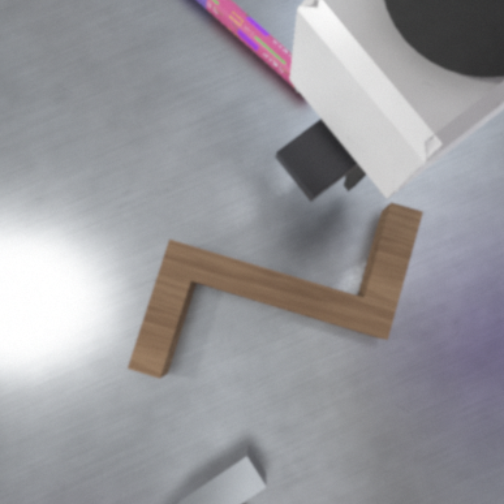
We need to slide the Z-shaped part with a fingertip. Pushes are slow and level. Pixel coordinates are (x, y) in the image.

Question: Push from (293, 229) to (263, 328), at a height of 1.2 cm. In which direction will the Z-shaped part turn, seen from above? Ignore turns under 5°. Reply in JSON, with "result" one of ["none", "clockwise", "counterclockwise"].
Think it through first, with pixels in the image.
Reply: In the image, it goes mostly down.
The center of mass is at (276, 290).
The push's line passes through the center of mass.
Pushing down, through the center of mass, slides it with almost no turn.
Answer: {"result": "none"}
